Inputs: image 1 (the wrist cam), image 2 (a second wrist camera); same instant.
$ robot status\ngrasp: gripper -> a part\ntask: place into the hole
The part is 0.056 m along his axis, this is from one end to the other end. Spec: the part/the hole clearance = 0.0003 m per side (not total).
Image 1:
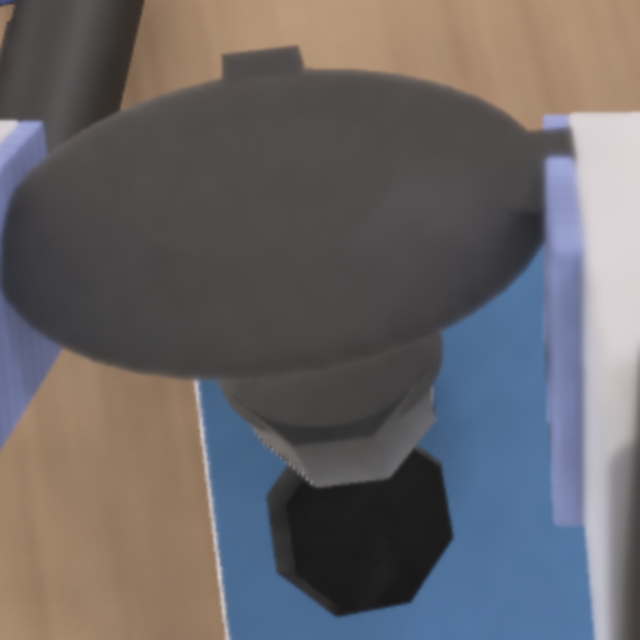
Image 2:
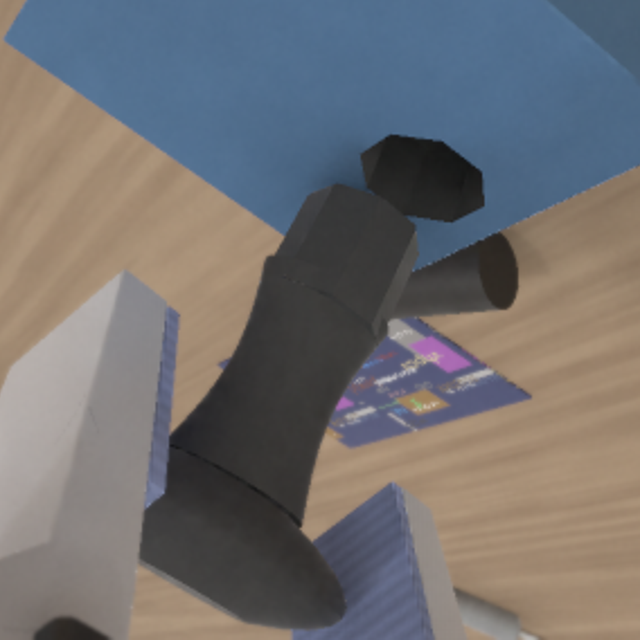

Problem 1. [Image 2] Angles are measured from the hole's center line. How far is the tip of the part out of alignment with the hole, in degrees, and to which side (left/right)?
5.1 degrees, right
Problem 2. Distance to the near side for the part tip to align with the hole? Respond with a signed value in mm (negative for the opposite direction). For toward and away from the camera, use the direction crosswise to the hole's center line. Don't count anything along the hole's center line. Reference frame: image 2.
10.2
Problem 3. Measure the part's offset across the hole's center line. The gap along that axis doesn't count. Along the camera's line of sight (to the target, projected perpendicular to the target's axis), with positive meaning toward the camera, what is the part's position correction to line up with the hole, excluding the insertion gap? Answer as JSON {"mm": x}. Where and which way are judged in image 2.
{"mm": 10.2}
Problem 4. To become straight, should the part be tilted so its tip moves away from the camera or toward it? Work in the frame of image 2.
It should be tilted so its tip moves away from the camera.
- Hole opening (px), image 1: (359, 516)
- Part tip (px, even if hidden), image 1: (346, 397)
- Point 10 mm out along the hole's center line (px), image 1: (348, 511)
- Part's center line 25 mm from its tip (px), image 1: (315, 320)
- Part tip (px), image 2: (365, 220)
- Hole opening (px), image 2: (422, 180)
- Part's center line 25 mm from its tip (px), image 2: (293, 363)
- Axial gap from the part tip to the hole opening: 3.4 mm
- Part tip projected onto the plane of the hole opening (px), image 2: (372, 203)
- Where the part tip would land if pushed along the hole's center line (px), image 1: (350, 401)
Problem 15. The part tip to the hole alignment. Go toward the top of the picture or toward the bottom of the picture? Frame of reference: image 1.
Down
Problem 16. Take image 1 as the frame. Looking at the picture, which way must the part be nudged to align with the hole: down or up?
Down
